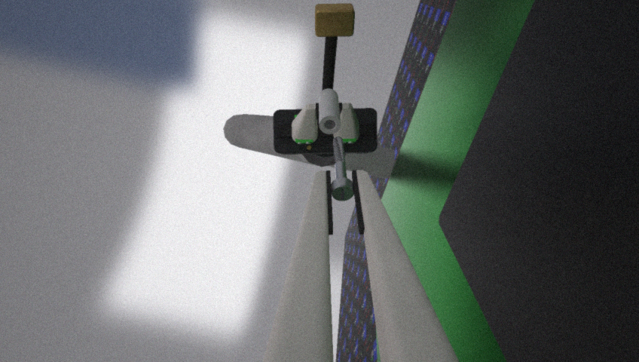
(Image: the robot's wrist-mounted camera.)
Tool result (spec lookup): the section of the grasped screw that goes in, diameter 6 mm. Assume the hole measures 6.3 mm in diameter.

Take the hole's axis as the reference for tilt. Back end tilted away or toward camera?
toward
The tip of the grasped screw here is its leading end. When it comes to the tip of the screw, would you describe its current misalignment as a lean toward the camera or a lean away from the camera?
Away
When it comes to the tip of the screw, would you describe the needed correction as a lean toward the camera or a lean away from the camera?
Toward
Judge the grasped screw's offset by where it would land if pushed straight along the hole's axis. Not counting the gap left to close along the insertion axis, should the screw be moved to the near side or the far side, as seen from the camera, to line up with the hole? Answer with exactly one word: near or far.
near
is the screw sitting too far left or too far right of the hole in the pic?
too far right
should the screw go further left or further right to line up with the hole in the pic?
further left
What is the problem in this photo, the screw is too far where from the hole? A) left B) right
B
